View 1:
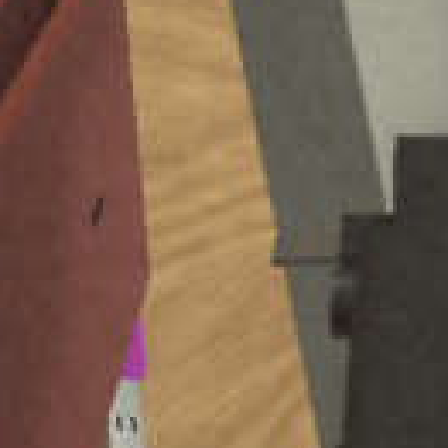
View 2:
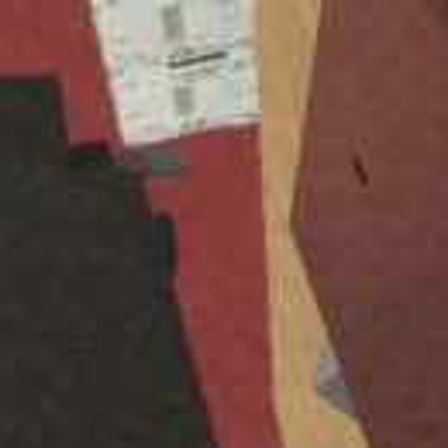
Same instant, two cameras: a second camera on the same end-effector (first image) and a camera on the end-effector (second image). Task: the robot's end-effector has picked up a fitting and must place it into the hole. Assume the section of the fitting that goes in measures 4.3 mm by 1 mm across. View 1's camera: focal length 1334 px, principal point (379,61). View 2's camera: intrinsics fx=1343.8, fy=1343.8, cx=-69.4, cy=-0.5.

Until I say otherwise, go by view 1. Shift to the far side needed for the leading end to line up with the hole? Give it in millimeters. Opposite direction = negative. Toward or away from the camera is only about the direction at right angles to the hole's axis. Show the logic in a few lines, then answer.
View 1: leading end at (273,251), hole at (97,212)
View 2: leading end at (184,160), hole at (359,170)
Let g be the gap along the axis, d the offset away from view 1's camera, and s the offset downward in view 1
s ≈ 3.6 mm
In view 1 it looks 17.4 mm out along the axis: 0.97 g + 0.22 d = 17.4
In view 2 it looks -0.8 mm across the axis (down is positive): -0.93 d - 0.38 s = -0.8
Solving: g = 18.1 mm, d = -0.6 mm
Answer: 0.6
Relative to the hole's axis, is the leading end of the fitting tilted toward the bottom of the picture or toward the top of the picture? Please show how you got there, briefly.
Leading end at (273,251)
10 mm back along its center line: (372,244)
If it were straight, that would be at (373,252)
The difference has a component of 8.2 px toward the top of the picture
At about 10.16 px/mm, that's 8.2 / 10.16 = 0.8 mm
Its tail end leans asin(0.8 / 10) = 5° that way, so its leading end points toward the bottom of the picture
Answer: Down
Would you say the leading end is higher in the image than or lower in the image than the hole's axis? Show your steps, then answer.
Leading end at (273,251), hole at (97,212)
Gap along the axis ≈ 18.0 mm
Pushed straight in, it lands at (94,248)
Its miss has a component of 36.5 px toward the bottom of the picture
Scale that way ≈ 10.03 px/mm
Offset = 36.5 / 10.03 = 3.6 mm
Answer: Lower
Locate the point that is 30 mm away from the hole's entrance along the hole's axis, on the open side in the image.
(394,216)
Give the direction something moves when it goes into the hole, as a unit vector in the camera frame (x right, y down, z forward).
[-1.00, -0.01, 0.02]
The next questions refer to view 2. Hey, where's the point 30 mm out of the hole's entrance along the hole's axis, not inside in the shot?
(57,166)
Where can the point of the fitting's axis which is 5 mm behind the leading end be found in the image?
(133,165)
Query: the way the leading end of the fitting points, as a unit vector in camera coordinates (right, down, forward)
[0.99, -0.10, -0.05]
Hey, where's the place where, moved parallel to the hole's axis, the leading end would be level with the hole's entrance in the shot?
(370,162)
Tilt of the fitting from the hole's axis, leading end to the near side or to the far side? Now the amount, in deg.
Near side, 2°
